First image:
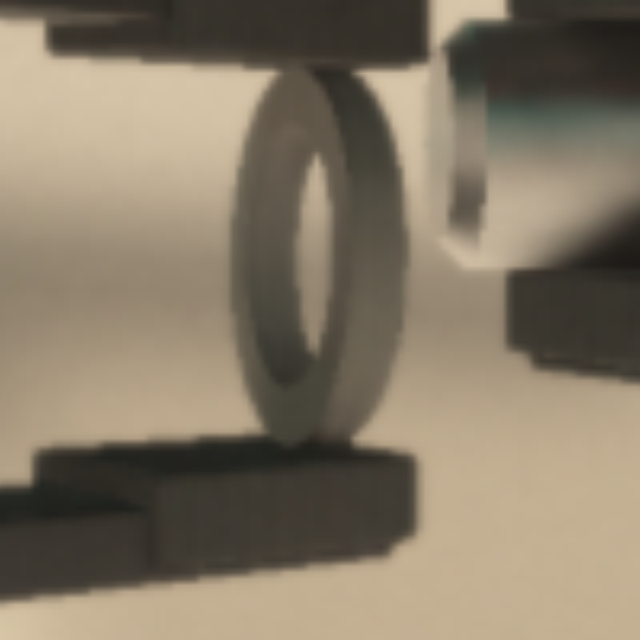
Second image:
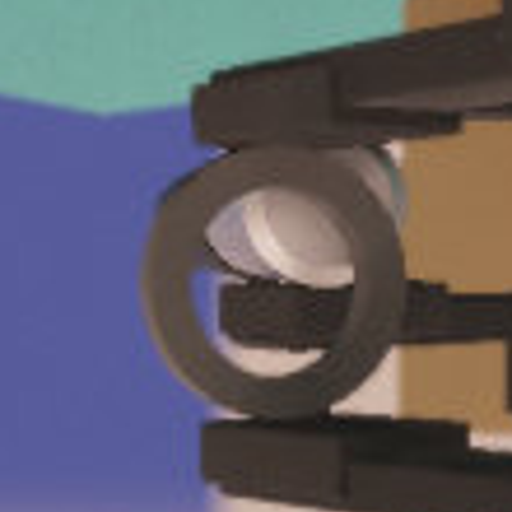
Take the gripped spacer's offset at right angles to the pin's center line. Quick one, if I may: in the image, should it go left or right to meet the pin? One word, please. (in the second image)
right
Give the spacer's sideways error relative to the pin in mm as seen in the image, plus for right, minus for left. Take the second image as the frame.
-7.2 mm
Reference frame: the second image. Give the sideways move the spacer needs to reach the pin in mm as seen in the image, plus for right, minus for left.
+7.2 mm
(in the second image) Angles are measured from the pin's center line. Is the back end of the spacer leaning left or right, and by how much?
Right, 14°
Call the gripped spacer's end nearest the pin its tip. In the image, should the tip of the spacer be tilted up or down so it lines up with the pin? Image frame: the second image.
up
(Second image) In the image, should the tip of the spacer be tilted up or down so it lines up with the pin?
up
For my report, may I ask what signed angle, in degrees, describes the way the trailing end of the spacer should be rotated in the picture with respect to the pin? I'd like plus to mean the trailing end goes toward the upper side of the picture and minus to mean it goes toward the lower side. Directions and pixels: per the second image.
-2°
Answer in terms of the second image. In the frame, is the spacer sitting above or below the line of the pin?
Below
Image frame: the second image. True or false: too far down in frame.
True
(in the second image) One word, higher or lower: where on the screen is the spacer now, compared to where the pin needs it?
lower
